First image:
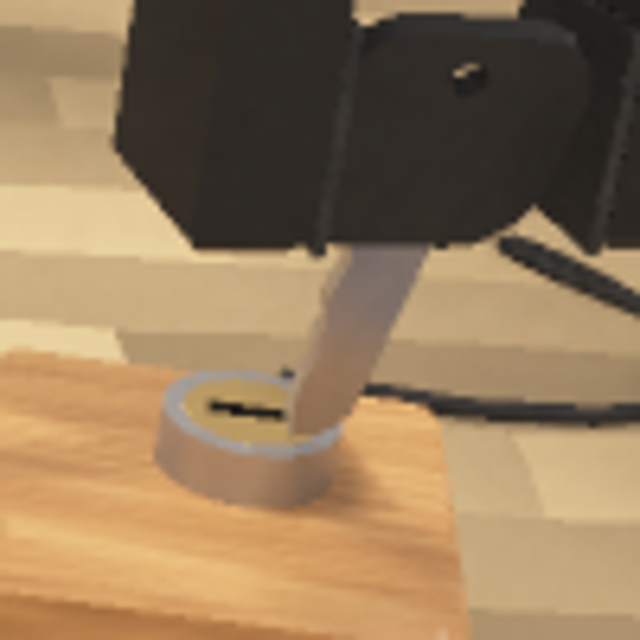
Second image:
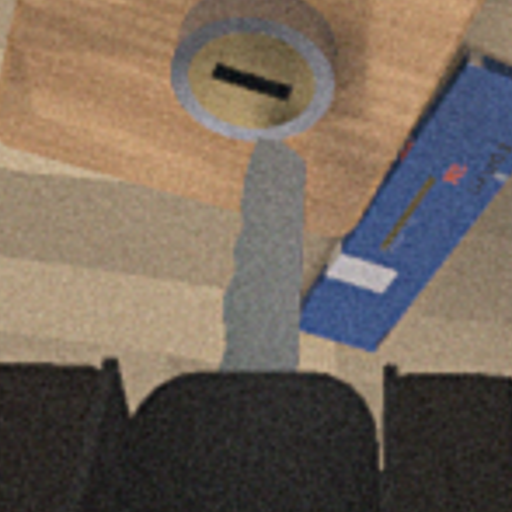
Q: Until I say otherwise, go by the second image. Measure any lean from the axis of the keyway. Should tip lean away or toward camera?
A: away
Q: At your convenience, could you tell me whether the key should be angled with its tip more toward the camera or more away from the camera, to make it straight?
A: Away
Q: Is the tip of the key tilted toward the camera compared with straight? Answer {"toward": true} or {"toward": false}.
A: {"toward": true}
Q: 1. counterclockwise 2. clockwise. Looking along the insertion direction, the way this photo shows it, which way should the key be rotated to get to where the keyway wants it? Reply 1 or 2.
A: 2
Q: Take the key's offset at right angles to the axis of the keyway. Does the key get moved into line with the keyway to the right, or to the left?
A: left
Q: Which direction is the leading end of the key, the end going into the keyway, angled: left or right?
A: left
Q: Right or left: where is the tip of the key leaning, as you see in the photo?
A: left
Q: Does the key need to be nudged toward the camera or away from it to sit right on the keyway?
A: Toward it
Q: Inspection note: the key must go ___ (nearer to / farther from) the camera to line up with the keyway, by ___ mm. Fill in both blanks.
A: Nearer to, 7.3 mm
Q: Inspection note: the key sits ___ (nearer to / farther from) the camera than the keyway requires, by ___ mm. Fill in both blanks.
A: Farther from, 7.3 mm
